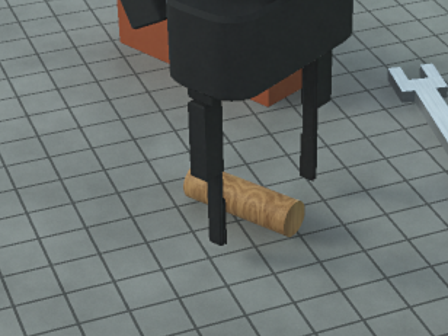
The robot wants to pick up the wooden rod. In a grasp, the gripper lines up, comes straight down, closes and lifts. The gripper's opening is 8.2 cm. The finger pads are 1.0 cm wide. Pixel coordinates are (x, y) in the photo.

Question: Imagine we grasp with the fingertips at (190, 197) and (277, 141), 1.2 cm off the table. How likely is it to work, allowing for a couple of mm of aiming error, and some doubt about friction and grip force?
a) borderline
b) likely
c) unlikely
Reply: a
